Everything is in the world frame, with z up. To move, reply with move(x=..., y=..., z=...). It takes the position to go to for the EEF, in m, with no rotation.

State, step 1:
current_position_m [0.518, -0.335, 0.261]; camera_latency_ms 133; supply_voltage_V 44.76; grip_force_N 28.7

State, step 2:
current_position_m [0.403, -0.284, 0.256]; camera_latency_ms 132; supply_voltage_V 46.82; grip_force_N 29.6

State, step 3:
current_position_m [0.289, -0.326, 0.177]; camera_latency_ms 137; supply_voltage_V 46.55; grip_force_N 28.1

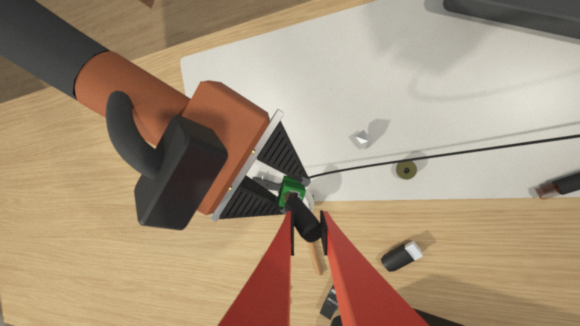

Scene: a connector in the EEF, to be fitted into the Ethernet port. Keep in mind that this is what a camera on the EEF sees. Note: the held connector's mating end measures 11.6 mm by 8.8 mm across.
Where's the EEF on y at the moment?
-0.326
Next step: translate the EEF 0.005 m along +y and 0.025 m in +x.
move(x=0.314, y=-0.321, z=0.177)
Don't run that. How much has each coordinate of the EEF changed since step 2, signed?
[-0.114, -0.042, -0.079]
